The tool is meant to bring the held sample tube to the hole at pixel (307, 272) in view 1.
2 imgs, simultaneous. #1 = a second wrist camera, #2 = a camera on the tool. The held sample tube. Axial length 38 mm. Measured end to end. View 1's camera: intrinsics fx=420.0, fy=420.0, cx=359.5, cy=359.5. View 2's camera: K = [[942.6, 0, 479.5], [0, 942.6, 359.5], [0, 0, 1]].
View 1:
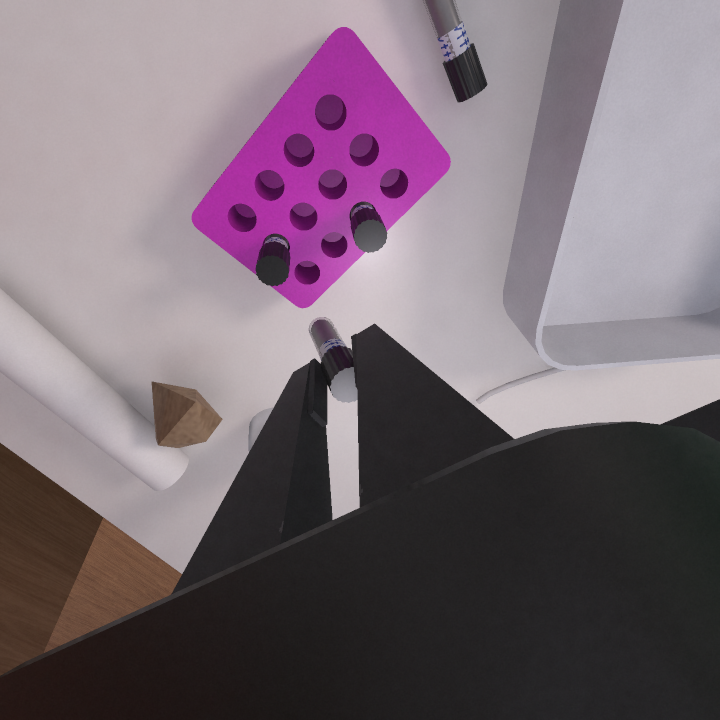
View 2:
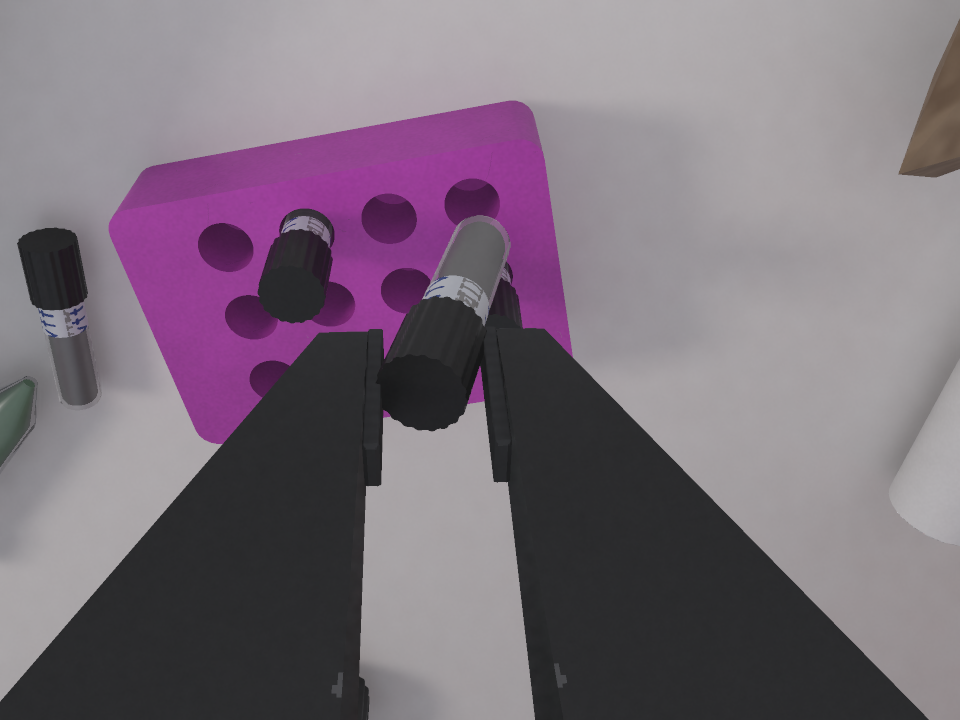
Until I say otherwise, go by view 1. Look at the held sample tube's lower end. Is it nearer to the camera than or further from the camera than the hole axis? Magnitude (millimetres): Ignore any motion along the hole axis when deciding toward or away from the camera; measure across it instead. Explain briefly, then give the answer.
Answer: View 1: tip at x=320, y=327, hole at x=307, y=272
View 2: tip at x=482, y=239, hole at x=472, y=204
Let g be the gap along the axis, d the offset away from view 1's camera, and s the offset to the right in view 1
s ≈ 4.2 mm
In view 1 it looks 17.9 mm out along the axis: 0.41 g + 0.91 d - 0.03 s = 17.9
In view 2 it looks 5.2 mm out along the axis: 0.42 g - 0.69 d - 0.59 s = 5.2
Solving: g = 29.2 mm, d = 6.7 mm
Final answer: Further, 6.7 mm
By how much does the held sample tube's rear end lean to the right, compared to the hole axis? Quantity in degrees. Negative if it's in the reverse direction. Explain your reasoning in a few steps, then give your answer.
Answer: Tip at x=320, y=327
30 mm back along its center line: x=342, y=369
If it were straight, that would be at x=323, y=383
The difference has a component of 19.0 px to the right
At about 3.62 px/mm, that's 19.0 / 3.62 = 5.2 mm
Its rear end leans asin(5.2 / 30) = 10° that way, so its tip points to the left
Final answer: 10
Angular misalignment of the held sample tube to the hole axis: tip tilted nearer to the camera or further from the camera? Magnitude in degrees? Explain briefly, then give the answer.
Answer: Tip at x=320, y=327
30 mm back along its center line: x=342, y=369
If it were straight, that would be at x=323, y=383
The difference has a component of 11.5 px nearer to the camera
At about 2.86 px/mm, that's 11.5 / 2.86 = 4.0 mm
Its rear end leans asin(4.0 / 30) = 8° that way, so its tip points further from the camera
Final answer: Further, 8 degrees
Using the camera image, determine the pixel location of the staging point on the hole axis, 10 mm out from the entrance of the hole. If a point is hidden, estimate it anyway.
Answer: x=307, y=284
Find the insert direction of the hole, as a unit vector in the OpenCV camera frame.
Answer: [-0.10, -0.58, 0.81]
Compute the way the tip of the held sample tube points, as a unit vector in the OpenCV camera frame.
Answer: [-0.28, -0.45, 0.85]
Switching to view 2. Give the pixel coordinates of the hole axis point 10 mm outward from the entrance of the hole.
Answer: x=474, y=229
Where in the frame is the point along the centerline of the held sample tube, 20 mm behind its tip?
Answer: x=454, y=310
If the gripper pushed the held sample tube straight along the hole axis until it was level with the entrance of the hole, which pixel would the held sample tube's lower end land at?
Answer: x=475, y=161
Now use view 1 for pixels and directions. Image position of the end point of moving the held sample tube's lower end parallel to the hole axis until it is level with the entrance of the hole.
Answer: x=318, y=288
